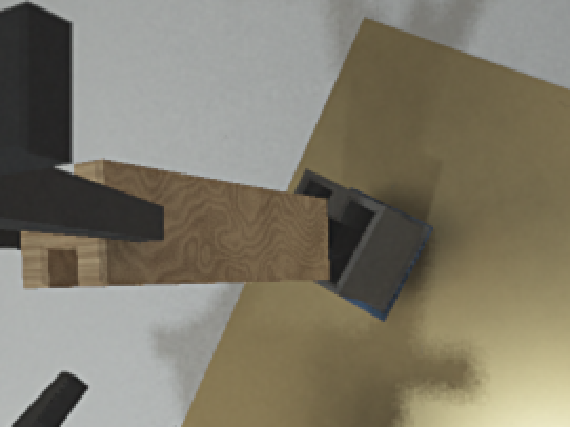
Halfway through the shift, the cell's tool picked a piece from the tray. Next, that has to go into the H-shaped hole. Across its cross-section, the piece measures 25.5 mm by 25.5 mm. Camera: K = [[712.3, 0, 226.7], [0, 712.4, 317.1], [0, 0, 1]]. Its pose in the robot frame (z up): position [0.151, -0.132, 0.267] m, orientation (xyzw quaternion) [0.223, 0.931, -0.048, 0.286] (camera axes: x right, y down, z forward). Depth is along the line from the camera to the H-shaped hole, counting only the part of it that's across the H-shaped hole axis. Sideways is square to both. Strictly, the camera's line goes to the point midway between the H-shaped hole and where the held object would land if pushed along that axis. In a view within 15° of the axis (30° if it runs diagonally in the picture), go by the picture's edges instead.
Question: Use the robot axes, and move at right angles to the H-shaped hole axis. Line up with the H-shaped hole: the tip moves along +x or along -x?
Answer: -x

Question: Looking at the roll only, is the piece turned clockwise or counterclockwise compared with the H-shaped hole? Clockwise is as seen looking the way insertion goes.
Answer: Counterclockwise

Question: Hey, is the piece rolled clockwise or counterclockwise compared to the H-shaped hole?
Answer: Counterclockwise

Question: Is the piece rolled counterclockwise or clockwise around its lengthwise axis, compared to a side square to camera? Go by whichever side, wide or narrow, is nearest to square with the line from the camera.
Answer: Counterclockwise

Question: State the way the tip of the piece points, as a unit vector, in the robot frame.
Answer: [-0.02, -0.01, -1.00]

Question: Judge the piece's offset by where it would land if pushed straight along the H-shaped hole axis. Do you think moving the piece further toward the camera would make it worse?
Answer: No

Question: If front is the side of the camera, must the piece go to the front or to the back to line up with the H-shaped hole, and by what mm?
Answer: To the front, 2.8 mm.

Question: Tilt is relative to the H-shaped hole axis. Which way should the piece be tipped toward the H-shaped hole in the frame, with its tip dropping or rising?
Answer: dropping

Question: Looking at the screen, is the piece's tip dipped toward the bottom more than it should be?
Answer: No

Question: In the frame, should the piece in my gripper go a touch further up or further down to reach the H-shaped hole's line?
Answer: up

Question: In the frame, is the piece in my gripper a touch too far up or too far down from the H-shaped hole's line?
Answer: down

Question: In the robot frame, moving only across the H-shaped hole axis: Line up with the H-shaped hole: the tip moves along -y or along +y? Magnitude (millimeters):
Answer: 2.3 mm -y

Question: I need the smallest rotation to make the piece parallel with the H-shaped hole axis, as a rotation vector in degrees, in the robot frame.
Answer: [4, -6, 0]

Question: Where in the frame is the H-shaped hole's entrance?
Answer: [321, 230]

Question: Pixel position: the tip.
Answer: [294, 242]

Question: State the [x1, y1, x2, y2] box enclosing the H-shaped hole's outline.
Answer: [273, 181, 373, 280]

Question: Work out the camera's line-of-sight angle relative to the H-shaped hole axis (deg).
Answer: 25

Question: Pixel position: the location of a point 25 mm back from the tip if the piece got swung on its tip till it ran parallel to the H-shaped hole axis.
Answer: [259, 229]

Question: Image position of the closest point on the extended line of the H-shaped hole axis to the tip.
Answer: [309, 225]

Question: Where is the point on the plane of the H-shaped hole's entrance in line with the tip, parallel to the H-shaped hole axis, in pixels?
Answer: [307, 246]

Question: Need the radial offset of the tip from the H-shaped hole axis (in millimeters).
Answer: 7.3
